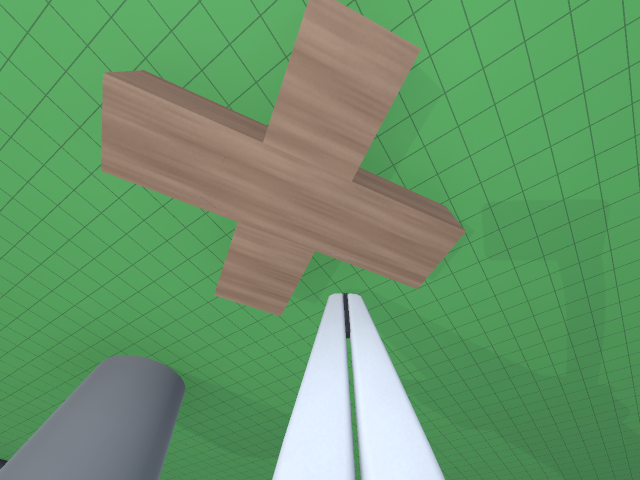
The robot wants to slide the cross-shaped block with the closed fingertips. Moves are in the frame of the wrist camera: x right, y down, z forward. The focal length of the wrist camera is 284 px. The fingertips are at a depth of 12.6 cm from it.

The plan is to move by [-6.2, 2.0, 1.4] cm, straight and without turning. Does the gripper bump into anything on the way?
No
